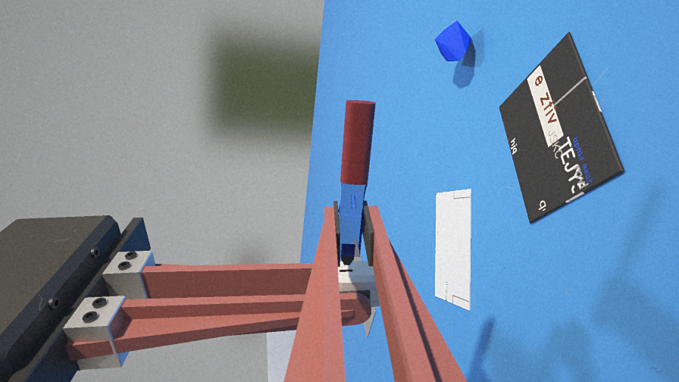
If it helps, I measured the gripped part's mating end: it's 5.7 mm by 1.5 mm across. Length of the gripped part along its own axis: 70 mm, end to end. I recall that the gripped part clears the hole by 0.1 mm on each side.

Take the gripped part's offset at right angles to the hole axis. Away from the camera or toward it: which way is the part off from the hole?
toward

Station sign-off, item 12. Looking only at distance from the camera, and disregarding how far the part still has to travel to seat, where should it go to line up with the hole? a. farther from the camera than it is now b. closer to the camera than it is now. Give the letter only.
a

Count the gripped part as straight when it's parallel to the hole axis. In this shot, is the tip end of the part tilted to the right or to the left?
It's tilted to the left.

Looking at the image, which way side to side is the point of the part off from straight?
Left

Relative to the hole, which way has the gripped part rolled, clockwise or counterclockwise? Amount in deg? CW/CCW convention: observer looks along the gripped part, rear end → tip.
Can't tell exactly from this view: probably between 11° clockwise and 18° counterclockwise. A closer look or another angle would help.

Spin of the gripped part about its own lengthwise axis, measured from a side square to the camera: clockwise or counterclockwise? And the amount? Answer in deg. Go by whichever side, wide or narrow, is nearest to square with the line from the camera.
Unclear from this view: probably between 14° clockwise and 16° counterclockwise. I'd look again from closer, or from another side.

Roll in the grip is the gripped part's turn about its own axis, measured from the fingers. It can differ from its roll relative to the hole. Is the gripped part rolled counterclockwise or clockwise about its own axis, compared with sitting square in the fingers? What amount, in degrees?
Can't tell exactly from this view: somewhere between 5° clockwise and 24° counterclockwise. I'd look again from closer, or from another side.

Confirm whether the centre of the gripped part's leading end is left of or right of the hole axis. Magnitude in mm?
right, 0.3 mm

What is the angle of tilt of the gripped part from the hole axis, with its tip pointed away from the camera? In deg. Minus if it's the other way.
-4

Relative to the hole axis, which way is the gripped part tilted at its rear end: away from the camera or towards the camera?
away

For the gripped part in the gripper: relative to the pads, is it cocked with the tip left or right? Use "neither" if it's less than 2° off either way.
left

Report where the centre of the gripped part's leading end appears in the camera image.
(346, 264)

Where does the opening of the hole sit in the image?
(346, 270)

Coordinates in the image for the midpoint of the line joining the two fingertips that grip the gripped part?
(349, 216)

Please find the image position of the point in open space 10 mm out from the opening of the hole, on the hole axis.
(346, 251)

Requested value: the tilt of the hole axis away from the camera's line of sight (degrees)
53°

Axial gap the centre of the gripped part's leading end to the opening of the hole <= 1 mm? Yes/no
no

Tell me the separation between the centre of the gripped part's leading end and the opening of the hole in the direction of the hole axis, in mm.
5.0 mm

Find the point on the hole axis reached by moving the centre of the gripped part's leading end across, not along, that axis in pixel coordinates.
(346, 261)

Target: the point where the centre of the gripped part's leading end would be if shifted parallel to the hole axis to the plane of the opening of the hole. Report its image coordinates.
(346, 274)

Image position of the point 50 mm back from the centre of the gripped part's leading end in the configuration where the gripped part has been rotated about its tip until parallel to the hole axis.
(347, 156)

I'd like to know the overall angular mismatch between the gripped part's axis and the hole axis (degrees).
6°
